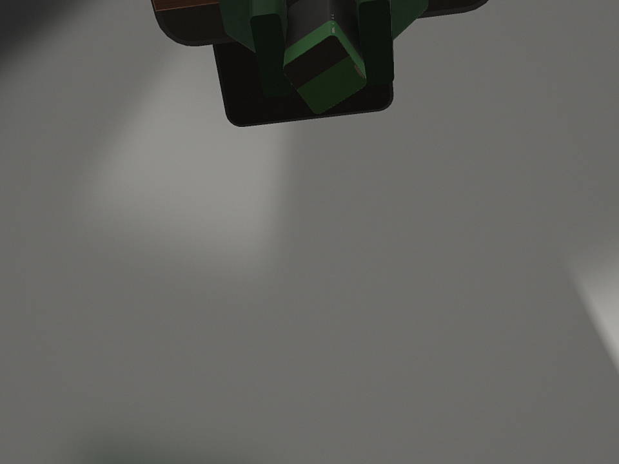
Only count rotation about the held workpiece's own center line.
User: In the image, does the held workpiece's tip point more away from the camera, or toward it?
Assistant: toward
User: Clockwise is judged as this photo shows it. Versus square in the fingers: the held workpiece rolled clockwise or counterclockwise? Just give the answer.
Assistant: counterclockwise
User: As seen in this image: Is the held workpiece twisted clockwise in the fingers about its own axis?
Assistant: no
